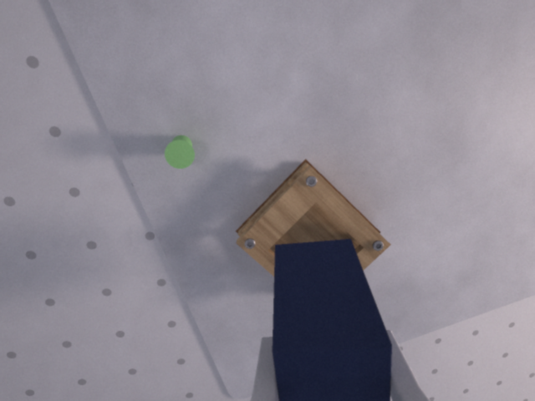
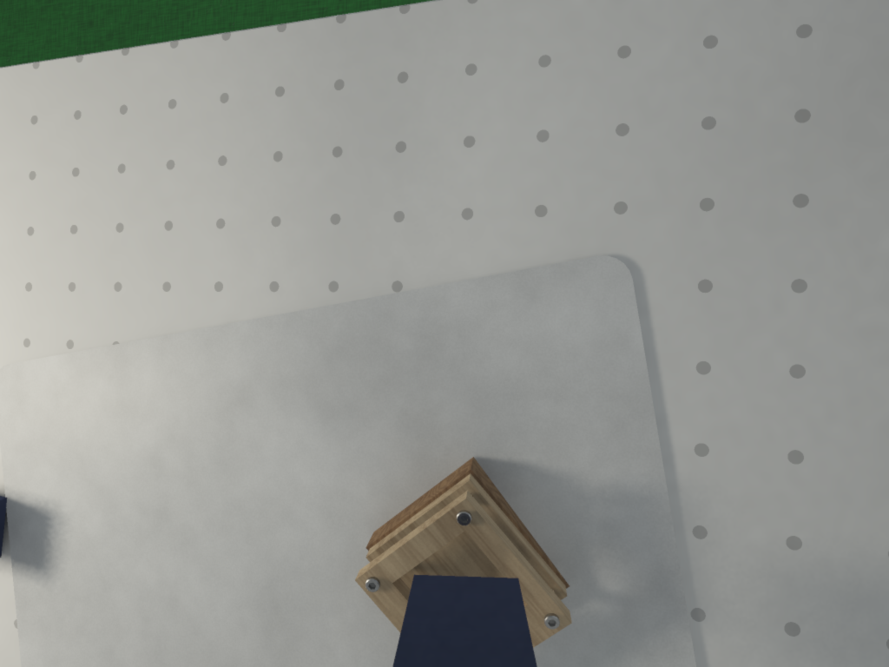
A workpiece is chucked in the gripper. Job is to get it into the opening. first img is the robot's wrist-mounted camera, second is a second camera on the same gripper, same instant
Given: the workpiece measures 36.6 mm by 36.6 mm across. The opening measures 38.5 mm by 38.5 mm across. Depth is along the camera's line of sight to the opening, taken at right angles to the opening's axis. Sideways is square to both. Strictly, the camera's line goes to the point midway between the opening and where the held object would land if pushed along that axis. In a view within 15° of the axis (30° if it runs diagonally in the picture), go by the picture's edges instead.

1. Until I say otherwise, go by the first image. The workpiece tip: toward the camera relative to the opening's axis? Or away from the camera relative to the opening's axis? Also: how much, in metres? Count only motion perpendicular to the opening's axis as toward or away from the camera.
away, 0.0022 m
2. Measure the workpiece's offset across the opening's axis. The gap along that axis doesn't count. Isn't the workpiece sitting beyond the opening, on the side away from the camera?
Yes
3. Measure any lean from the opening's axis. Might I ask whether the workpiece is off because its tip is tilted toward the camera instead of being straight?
Yes
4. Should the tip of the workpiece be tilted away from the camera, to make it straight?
Yes
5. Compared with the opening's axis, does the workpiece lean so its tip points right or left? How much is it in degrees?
right, 6.9°
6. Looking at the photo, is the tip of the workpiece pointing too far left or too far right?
It's pointing too far right.
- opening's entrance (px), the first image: (315, 249)
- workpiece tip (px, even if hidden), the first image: (314, 273)
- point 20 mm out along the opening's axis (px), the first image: (322, 263)
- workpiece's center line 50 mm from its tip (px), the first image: (327, 350)
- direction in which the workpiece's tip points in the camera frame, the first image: [0.04, -0.39, 0.92]
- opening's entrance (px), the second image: (459, 593)
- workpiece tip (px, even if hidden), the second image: (465, 628)
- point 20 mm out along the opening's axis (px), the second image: (453, 630)
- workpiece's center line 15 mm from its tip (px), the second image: (465, 655)
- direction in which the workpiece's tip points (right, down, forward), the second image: [0.05, 0.02, 1.00]
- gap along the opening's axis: 0.0229 m
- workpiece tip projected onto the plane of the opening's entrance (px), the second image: (470, 586)
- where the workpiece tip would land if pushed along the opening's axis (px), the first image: (308, 256)
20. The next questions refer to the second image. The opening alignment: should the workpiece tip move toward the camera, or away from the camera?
away
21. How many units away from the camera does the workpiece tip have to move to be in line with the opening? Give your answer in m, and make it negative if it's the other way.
0.0041
